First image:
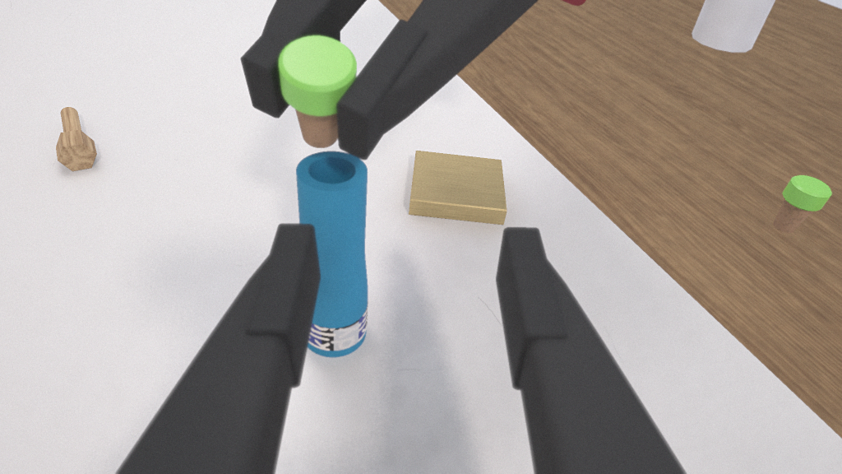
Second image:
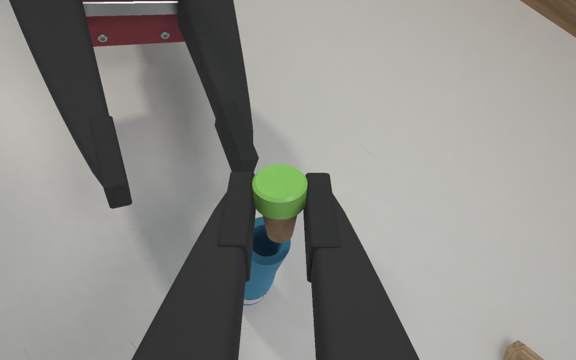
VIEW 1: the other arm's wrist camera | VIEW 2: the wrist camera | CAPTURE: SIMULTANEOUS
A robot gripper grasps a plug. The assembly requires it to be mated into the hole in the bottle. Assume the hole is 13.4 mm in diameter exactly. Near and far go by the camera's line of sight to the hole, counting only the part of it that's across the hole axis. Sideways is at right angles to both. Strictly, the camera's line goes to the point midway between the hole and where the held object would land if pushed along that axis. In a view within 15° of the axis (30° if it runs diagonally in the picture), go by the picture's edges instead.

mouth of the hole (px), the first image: (332, 170)
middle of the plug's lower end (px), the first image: (320, 134)
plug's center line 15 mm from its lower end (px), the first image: (319, 95)
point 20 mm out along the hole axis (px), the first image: (331, 106)
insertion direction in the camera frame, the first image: [-0.09, 0.75, 0.65]
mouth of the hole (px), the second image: (266, 240)
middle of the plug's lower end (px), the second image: (279, 232)
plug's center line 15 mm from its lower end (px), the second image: (279, 204)
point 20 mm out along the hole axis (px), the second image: (274, 220)
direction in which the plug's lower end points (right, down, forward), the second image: [-0.01, 0.73, 0.69]
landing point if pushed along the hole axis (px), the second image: (275, 241)
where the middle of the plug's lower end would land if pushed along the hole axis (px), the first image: (321, 165)
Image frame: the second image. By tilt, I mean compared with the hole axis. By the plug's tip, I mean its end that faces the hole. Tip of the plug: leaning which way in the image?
Right
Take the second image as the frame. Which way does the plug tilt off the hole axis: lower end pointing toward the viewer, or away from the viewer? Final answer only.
toward
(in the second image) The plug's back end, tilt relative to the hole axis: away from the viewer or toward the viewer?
away
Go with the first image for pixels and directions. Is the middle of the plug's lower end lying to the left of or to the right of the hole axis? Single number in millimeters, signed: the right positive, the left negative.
-3
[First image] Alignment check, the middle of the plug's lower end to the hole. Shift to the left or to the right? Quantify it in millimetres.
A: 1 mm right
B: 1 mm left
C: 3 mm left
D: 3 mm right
D
